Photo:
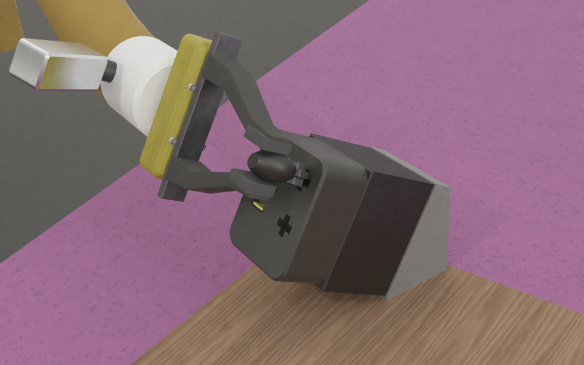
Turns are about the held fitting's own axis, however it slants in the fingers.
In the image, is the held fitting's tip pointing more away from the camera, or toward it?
away

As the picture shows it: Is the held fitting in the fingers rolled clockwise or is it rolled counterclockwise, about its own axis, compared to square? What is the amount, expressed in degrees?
22 degrees counterclockwise

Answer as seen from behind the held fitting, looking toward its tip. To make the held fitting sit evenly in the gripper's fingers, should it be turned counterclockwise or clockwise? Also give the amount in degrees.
22 degrees clockwise
